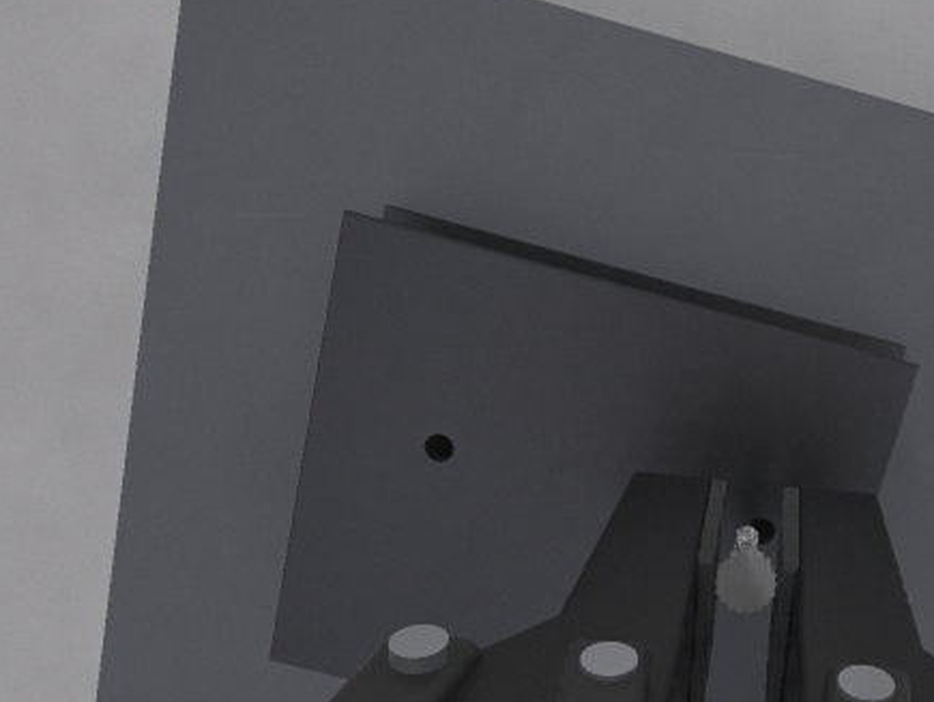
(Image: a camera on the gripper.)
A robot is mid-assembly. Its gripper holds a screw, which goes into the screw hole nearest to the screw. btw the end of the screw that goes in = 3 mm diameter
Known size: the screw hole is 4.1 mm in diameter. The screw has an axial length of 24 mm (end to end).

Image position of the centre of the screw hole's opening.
(761, 531)

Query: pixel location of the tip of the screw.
(747, 536)

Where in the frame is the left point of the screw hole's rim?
(746, 530)

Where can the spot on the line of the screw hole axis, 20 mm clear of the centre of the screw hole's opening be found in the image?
(758, 590)

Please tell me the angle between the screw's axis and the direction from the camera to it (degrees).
13

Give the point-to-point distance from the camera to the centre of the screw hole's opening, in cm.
14.4 cm

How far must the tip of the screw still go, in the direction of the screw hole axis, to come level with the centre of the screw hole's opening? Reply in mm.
4 mm

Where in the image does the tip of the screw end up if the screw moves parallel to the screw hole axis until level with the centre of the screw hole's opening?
(747, 527)

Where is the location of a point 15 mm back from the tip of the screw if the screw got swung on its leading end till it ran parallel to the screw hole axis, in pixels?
(743, 580)

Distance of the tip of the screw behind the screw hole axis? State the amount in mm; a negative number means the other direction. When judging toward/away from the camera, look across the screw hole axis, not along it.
-1

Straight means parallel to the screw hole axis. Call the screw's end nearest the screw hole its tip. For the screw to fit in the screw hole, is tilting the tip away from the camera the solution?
No

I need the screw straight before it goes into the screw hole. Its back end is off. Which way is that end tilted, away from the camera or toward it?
Toward the camera.

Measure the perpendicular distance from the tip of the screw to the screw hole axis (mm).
2
